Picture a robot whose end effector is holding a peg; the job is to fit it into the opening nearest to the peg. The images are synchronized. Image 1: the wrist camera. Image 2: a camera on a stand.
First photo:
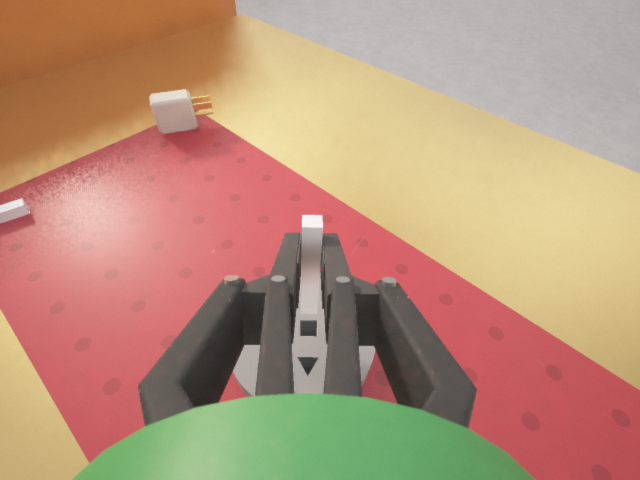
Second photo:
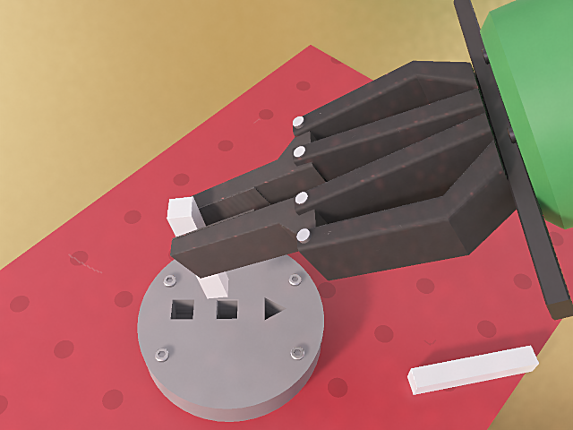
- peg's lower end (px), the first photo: (308, 307)
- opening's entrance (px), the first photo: (308, 328)
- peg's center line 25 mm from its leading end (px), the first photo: (310, 275)
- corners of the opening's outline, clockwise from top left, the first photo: (300, 320), (316, 320), (316, 335), (300, 335)
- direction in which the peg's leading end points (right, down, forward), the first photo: [-0.04, 0.77, 0.64]
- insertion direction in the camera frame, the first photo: [-0.03, 0.65, 0.76]
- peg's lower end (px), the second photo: (218, 288)
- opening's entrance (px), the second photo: (227, 309)
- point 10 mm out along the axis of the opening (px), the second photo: (226, 298)
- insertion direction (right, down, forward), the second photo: [-0.02, 0.59, 0.80]
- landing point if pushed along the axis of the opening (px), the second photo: (221, 309)
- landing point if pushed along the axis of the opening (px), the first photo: (308, 323)
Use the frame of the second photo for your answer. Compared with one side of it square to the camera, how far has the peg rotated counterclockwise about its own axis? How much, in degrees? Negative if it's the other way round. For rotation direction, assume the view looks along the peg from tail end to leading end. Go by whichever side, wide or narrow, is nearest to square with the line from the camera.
-24
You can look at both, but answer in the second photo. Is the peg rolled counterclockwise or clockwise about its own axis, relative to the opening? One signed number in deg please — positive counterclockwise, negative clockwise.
0
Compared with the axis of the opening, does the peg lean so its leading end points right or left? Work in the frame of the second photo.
right
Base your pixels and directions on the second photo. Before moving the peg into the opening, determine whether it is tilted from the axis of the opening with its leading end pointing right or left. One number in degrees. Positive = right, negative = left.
9
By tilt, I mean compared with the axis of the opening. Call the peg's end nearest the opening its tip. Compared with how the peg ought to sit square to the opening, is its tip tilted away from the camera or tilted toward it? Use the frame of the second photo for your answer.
Toward it
